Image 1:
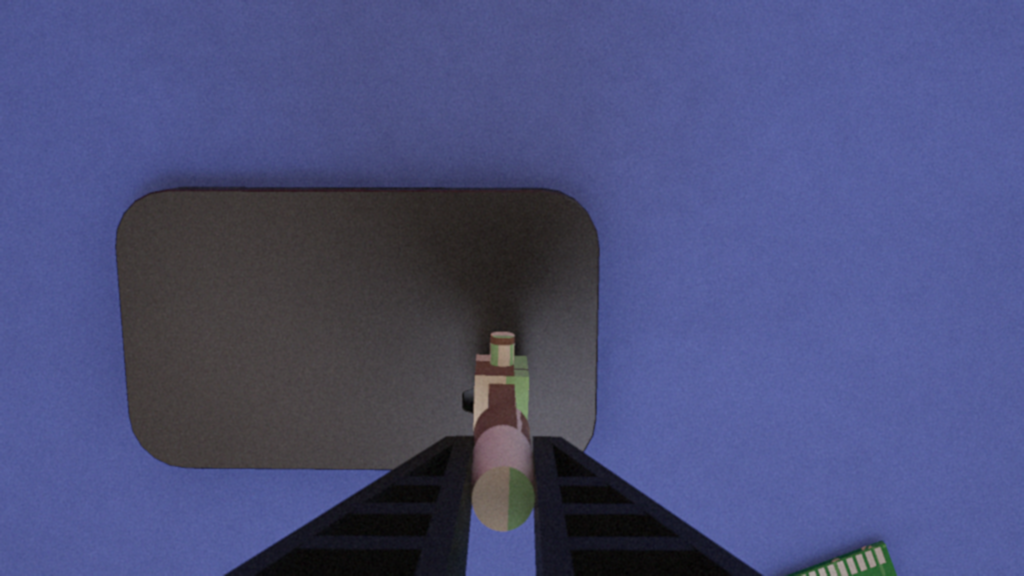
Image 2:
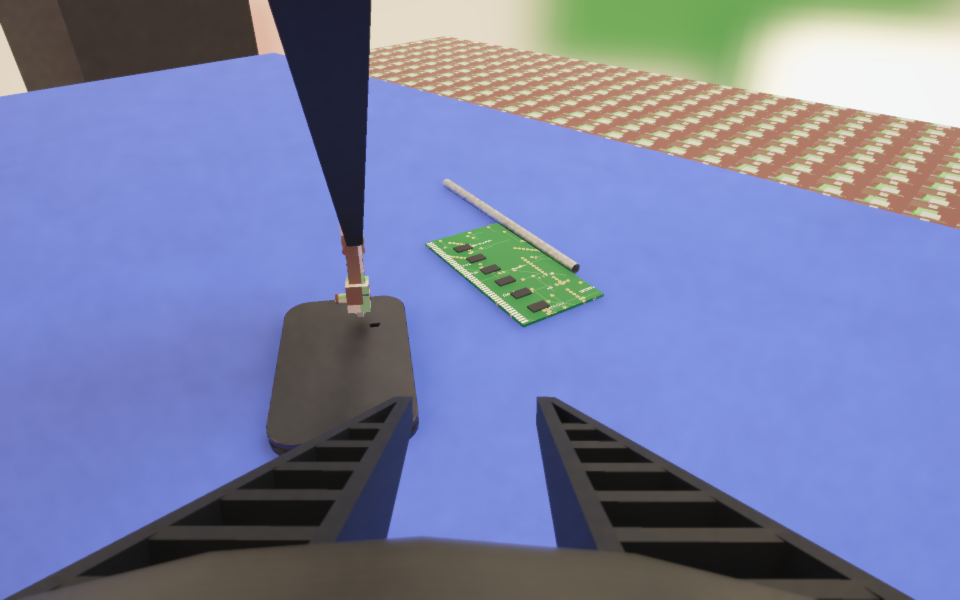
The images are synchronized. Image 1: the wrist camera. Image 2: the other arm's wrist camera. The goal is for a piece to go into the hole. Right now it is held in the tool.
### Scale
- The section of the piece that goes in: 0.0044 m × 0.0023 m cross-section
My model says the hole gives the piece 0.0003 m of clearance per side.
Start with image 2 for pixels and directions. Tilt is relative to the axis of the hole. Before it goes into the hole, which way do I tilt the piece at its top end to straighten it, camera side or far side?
Camera side
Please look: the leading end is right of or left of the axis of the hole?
Left
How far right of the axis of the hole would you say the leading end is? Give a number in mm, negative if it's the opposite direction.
-5.7
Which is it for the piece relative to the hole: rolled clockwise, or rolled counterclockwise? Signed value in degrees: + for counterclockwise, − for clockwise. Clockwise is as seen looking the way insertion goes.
-2
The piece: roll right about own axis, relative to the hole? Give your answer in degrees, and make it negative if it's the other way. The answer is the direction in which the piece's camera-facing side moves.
-2
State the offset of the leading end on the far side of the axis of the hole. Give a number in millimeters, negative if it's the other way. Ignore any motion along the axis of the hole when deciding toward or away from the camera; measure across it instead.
6.1
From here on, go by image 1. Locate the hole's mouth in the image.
x=470, y=401
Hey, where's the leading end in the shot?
x=500, y=373
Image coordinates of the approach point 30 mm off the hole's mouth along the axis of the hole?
x=458, y=458
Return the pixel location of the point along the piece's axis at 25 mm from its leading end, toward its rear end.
x=501, y=417
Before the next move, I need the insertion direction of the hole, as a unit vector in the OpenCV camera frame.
[0.02, -0.18, 0.98]
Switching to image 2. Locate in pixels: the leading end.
x=360, y=315
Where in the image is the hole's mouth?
x=374, y=325
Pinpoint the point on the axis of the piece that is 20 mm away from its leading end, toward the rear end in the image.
x=356, y=277
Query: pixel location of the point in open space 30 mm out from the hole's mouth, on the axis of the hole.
x=368, y=267
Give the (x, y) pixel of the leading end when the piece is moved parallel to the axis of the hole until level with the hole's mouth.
x=361, y=318
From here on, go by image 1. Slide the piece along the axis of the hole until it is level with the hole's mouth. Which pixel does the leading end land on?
x=500, y=371
